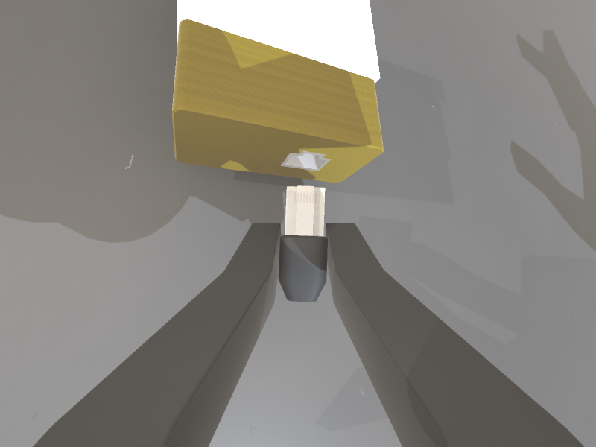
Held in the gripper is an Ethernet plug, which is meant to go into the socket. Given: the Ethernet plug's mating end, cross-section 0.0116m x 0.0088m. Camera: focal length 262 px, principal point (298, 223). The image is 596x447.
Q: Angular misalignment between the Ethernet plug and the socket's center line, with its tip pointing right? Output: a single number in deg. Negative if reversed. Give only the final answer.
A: 5.2
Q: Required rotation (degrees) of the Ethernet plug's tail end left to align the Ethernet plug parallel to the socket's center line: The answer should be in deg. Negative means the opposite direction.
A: -5.2
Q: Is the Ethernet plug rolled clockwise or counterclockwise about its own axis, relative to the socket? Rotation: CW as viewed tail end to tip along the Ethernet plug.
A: counterclockwise
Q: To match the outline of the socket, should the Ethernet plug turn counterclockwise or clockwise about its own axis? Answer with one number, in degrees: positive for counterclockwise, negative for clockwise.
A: -24.2
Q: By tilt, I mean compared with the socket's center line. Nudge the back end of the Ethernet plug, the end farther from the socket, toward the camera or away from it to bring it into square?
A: Toward the camera
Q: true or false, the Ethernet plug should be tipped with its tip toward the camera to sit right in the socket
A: false
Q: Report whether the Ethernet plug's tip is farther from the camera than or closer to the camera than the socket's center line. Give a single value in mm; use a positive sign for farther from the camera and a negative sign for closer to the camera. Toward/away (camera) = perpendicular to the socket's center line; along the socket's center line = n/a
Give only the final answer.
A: -4.3
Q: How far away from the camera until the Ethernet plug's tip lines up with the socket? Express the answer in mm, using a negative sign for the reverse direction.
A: 4.3
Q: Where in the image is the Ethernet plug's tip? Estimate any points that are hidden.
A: (305, 189)
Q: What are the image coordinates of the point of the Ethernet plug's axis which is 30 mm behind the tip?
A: (302, 285)
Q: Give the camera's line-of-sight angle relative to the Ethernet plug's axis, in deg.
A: 77.5°
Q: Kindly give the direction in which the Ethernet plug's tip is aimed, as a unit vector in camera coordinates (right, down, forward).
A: [0.04, -1.00, 0.09]
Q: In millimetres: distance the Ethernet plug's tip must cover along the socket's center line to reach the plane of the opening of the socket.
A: 11.2 mm
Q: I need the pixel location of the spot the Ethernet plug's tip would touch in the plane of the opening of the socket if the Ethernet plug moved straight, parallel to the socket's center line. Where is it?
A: (304, 156)
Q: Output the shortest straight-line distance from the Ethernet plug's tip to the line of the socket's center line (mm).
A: 4.3 mm
